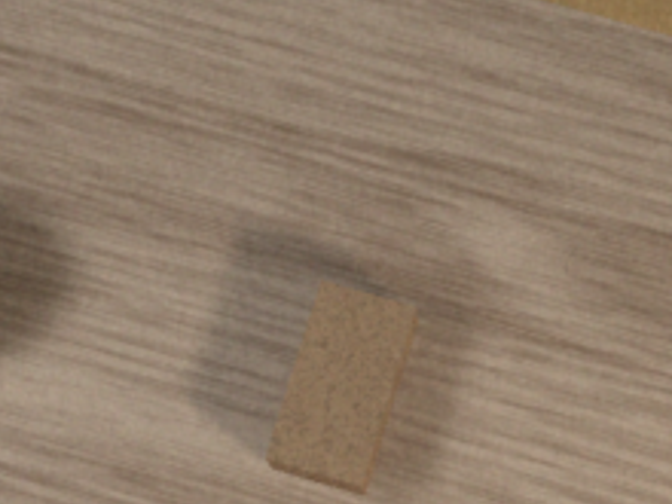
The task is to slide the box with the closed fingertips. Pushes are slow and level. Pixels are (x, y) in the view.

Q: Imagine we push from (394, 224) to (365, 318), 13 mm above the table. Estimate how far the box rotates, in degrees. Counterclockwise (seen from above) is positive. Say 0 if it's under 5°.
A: 0
